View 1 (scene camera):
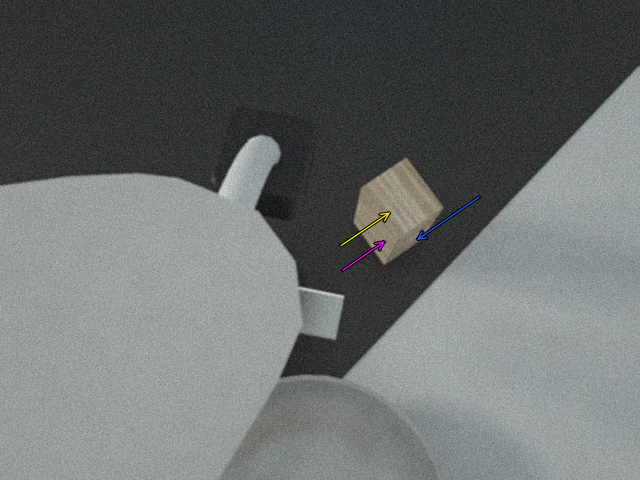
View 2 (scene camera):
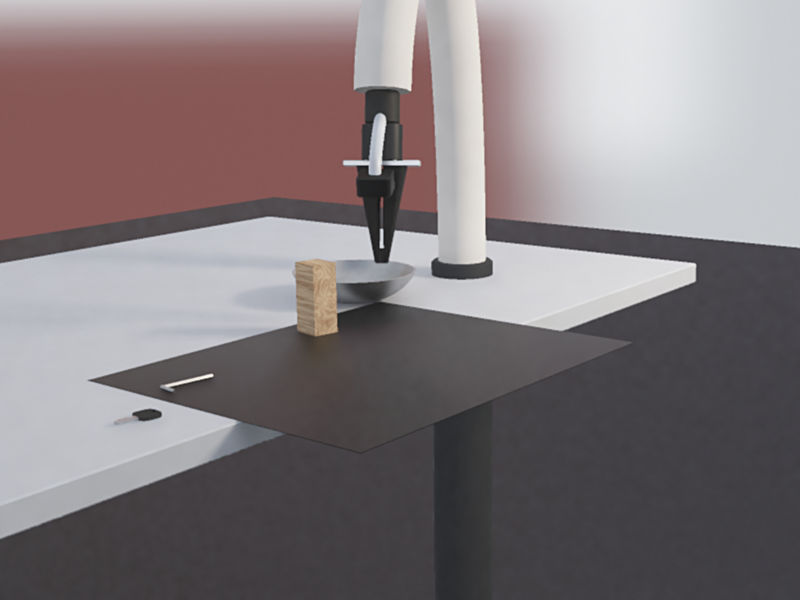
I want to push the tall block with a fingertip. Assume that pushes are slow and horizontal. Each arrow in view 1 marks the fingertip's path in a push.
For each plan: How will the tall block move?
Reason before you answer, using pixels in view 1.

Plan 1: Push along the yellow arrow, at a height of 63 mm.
Center of mass: (394, 215)
Path: (340, 245) to (388, 213)
The push is 63 mm up, and the edge of the base is 16 mm past the center of mass.
Tipping takes table friction over about 0.3, and most tables have more.
Answer: It starts to tip over.
